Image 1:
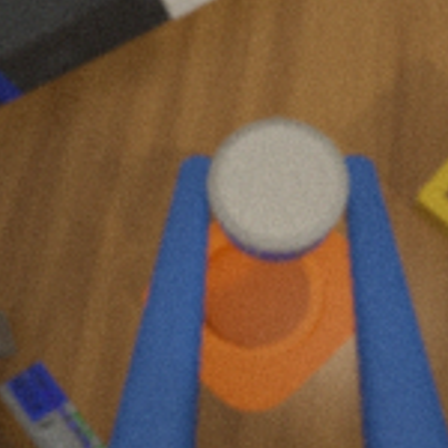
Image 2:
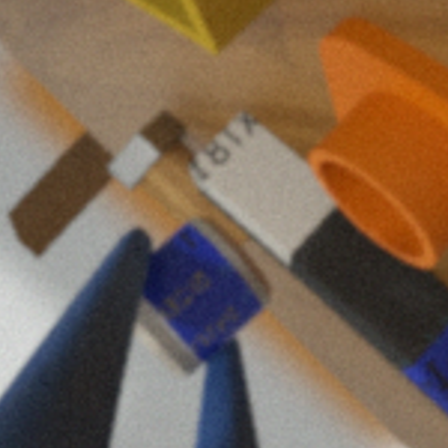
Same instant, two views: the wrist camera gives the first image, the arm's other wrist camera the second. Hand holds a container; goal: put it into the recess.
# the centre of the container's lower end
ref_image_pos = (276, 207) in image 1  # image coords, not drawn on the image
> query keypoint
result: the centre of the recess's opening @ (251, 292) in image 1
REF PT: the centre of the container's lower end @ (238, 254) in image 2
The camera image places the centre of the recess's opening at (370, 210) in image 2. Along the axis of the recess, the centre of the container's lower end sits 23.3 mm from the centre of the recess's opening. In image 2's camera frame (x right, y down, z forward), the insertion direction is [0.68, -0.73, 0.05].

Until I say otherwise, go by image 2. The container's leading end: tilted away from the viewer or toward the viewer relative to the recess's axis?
away

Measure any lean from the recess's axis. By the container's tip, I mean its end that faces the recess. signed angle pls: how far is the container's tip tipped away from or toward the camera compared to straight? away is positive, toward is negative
+3°

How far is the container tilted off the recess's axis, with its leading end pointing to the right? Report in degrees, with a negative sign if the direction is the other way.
5

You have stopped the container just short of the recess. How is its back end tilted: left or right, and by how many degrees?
Left, 5°

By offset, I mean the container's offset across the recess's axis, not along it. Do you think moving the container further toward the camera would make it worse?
No

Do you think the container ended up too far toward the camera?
No

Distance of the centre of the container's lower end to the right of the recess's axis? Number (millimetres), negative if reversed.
-14

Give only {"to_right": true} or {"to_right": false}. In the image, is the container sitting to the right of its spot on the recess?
{"to_right": false}

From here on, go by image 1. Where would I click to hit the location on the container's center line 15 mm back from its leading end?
(277, 193)

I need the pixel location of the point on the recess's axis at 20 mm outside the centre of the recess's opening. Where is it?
(239, 285)

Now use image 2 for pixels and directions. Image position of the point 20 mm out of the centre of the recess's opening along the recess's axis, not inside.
(303, 283)

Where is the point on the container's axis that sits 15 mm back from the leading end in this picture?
(185, 301)

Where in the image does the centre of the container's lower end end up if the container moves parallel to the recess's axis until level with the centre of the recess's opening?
(311, 176)

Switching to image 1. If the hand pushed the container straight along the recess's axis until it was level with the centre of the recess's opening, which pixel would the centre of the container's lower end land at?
(286, 224)

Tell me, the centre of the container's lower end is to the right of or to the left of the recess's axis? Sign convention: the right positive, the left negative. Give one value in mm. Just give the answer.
8

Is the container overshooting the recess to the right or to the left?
right
